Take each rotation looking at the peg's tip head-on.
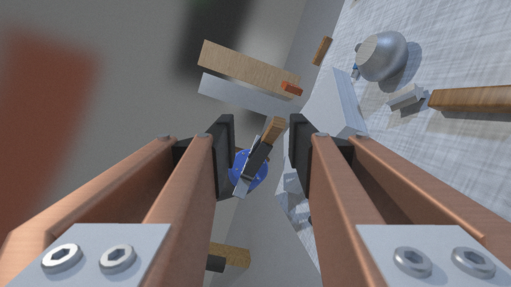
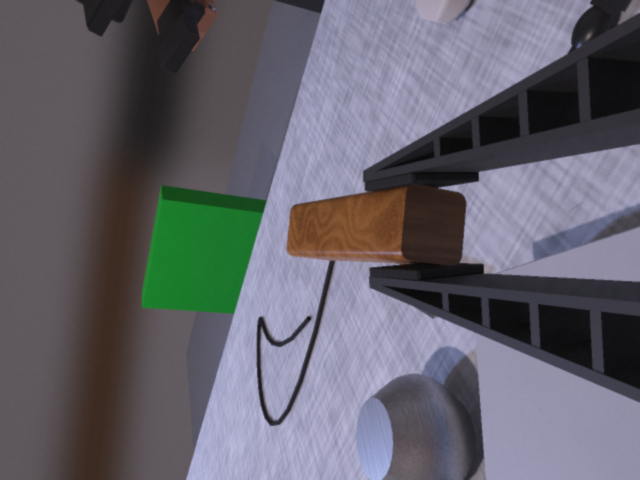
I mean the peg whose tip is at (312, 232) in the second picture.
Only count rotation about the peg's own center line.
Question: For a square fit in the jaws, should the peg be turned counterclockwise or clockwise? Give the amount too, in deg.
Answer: Clockwise, 10°

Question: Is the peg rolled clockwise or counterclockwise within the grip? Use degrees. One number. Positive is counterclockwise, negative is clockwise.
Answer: 10
